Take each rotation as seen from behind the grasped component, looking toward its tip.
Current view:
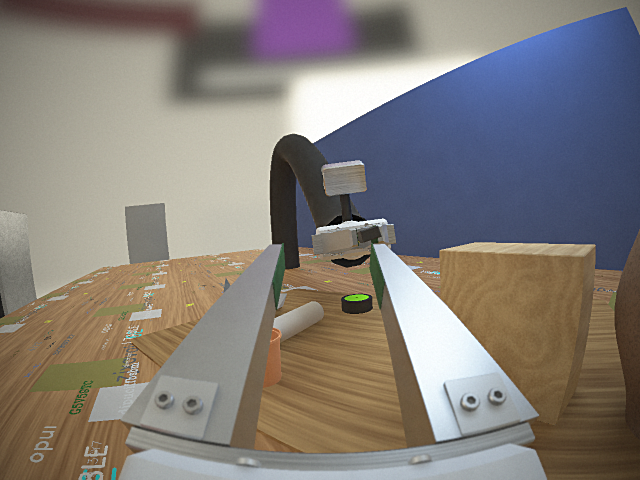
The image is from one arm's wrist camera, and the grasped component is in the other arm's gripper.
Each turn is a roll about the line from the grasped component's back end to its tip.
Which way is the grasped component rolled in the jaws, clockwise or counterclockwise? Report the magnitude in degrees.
clockwise, 10 deg
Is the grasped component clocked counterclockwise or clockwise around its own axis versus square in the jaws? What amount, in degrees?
clockwise, 10 deg
